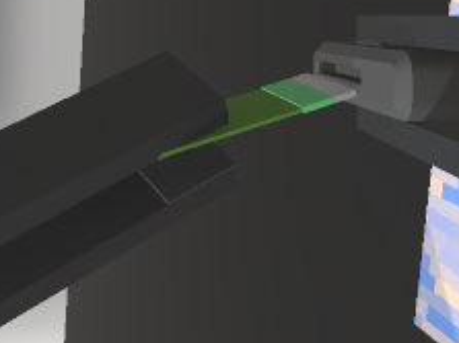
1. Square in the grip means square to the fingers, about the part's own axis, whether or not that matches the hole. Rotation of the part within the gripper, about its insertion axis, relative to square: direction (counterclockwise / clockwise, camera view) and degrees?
counterclockwise, 28°
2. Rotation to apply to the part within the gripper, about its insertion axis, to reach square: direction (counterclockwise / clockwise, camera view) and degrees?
clockwise, 28°
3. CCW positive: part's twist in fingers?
+28°
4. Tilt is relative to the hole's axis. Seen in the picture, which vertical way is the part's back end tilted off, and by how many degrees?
Down, 16°
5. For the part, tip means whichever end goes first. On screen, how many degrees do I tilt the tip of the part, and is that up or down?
16°, down
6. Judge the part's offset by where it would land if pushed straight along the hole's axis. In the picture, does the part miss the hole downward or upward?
It misses downward in the picture.
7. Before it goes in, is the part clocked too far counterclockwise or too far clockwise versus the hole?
clockwise
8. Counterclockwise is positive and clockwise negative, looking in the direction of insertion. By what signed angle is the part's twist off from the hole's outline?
-3°
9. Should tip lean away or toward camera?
toward
